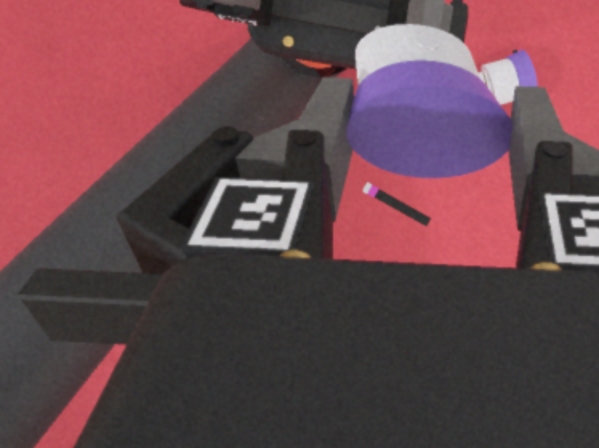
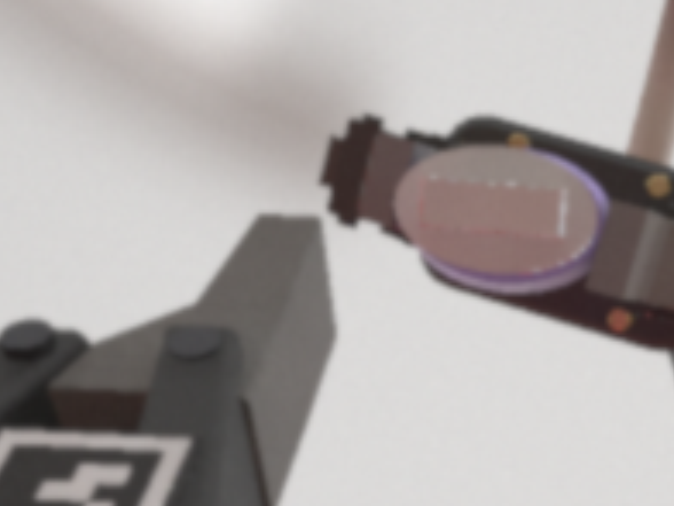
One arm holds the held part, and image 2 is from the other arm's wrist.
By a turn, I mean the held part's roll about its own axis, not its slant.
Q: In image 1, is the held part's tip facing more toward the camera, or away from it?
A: away
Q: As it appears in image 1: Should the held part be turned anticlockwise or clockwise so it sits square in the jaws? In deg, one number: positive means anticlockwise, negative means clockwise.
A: +12
